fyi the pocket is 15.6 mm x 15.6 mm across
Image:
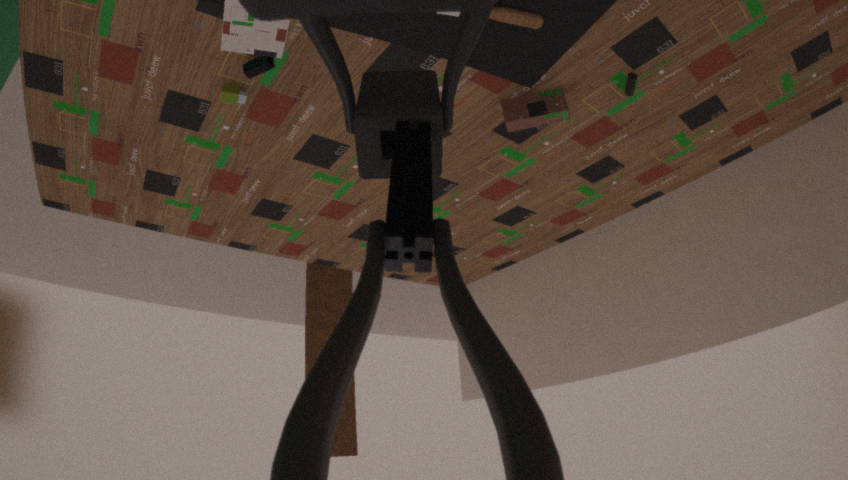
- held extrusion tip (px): (413, 135)
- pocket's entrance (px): (397, 144)
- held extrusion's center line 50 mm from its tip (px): (410, 204)
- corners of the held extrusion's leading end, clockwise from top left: (396, 120), (430, 121), (429, 150), (396, 150)
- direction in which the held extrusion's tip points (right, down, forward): [0.01, -0.67, 0.74]
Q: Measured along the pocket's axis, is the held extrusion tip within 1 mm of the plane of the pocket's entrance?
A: yes
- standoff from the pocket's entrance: 1 mm
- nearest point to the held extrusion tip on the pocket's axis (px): (397, 145)
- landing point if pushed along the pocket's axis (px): (413, 135)
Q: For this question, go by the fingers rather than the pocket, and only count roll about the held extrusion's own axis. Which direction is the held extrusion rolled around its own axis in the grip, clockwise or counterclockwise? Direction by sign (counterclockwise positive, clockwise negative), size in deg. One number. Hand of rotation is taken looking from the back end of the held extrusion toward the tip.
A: -2
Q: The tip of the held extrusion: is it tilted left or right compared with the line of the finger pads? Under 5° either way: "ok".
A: ok
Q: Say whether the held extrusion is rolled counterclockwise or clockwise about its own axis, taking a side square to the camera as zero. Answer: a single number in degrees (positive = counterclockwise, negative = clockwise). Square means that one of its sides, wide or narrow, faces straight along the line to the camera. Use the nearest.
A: 1
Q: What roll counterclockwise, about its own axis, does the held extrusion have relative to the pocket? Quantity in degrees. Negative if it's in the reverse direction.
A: -2
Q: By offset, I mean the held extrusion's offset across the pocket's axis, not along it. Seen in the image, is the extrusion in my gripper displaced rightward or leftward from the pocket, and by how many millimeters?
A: Rightward, 7 mm
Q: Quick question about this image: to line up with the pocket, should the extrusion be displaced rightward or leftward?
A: It should be displaced leftward.
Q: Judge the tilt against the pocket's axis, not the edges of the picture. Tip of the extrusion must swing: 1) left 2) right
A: 1
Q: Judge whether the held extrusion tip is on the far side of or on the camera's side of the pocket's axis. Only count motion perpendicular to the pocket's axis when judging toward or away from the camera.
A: camera's side
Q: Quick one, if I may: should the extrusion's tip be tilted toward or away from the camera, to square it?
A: Toward
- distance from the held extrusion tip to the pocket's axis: 9 mm
